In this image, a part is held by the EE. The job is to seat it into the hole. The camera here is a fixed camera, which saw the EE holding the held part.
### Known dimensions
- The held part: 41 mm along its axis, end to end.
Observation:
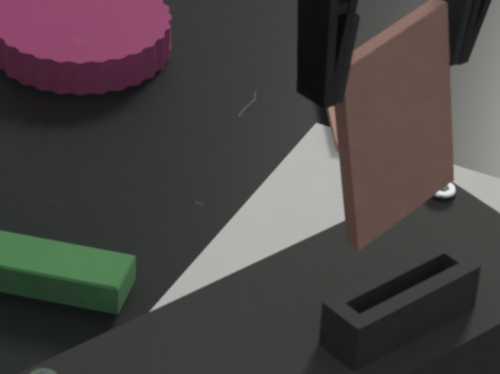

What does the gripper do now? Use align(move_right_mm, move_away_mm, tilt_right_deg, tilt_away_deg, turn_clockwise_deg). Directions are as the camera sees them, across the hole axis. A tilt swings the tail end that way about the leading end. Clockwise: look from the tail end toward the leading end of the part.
align(1.8, 7.1, 8, 7, 3)
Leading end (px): [401, 212]
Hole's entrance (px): [403, 282]
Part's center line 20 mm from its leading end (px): [396, 128]
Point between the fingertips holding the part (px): [385, 76]
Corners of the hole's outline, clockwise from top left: [345, 303], [444, 252], [459, 263], [359, 314]
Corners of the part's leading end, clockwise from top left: [347, 244], [442, 174], [454, 181], [358, 252]
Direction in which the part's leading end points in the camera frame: [0.09, 0.75, 0.66]
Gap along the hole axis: 21.7 mm
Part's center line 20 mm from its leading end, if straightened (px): [412, 121]
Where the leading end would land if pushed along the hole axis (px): [391, 304]
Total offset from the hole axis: 7.3 mm
